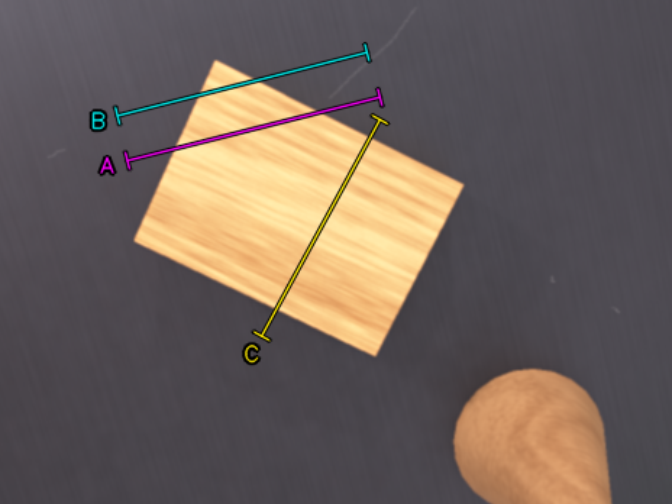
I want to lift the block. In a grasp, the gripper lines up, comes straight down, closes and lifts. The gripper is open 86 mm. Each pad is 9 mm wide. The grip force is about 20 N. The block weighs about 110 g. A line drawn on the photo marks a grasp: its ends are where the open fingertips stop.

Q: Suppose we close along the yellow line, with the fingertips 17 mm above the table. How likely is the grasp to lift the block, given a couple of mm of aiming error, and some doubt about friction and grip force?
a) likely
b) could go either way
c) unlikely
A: a
